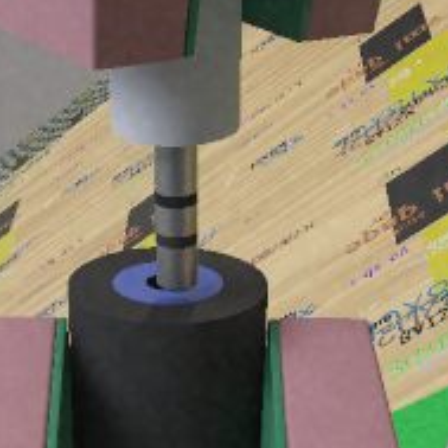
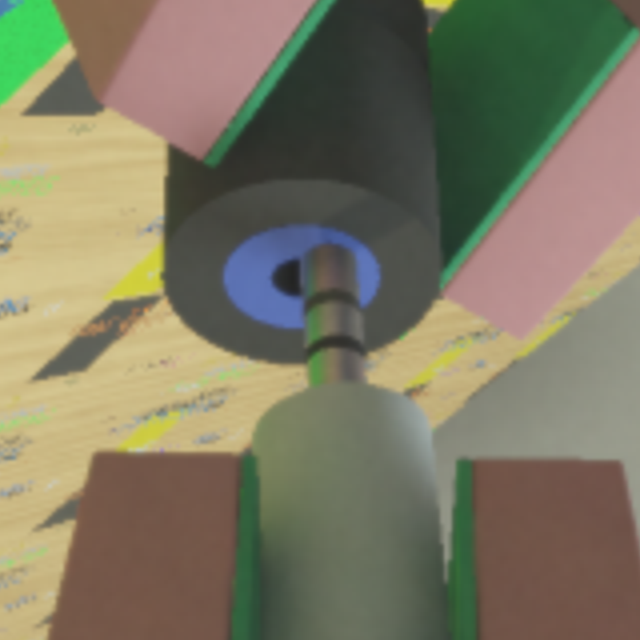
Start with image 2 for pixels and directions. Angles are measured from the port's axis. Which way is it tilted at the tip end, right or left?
left
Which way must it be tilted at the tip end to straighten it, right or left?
right
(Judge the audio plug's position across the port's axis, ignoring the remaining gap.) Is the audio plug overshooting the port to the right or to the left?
right
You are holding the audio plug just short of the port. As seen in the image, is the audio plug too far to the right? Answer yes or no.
Yes
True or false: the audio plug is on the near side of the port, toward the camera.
True
